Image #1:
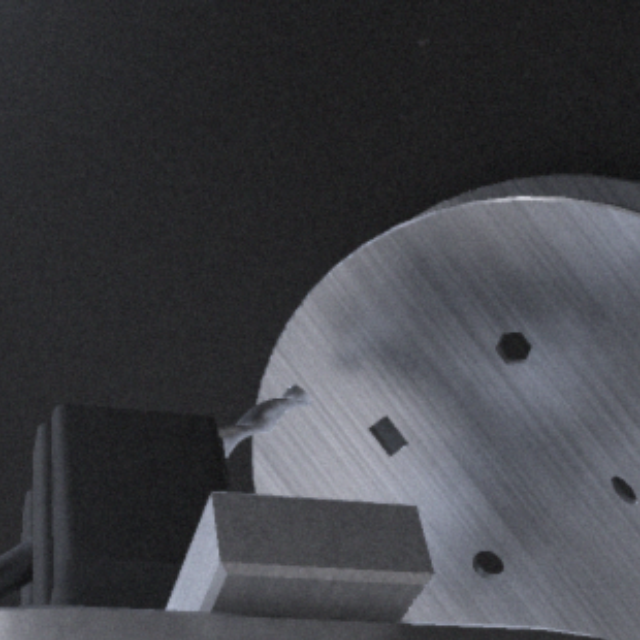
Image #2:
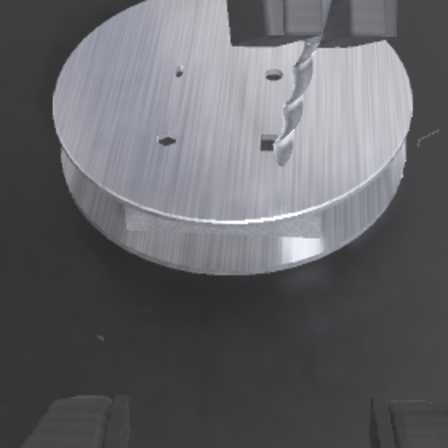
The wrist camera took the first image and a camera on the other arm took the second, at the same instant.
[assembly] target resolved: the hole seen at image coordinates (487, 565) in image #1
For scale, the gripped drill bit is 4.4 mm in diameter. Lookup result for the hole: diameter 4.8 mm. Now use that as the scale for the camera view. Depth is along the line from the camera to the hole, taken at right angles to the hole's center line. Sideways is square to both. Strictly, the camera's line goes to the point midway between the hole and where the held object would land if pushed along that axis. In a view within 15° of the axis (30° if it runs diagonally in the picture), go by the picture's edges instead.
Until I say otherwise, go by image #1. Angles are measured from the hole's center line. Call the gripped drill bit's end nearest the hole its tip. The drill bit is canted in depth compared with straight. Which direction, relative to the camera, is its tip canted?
Toward the camera
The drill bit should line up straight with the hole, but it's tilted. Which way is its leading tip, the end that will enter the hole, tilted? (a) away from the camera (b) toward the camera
b
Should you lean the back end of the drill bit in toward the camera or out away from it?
toward
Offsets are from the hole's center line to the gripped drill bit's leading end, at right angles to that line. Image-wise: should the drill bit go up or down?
Down
